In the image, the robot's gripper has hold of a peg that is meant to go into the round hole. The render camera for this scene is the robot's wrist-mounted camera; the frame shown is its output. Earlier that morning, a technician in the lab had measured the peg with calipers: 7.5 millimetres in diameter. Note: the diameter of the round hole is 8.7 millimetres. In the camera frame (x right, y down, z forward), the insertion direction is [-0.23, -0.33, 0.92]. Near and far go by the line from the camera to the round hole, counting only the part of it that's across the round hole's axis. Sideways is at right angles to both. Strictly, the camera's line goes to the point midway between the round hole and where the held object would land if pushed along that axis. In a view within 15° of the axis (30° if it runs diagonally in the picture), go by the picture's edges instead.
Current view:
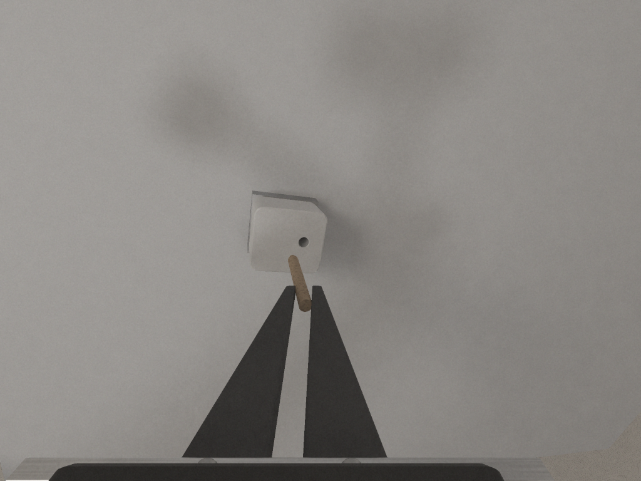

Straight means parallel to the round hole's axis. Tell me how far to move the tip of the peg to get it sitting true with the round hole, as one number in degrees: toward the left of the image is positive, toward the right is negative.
2°
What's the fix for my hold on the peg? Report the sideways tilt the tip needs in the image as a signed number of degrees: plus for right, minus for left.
-2°
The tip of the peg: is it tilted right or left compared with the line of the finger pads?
Left
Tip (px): (292, 257)
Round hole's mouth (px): (303, 242)
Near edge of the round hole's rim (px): (301, 238)
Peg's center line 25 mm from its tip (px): (296, 272)
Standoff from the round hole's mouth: 26.0 mm
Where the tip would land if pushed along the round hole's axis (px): (287, 245)
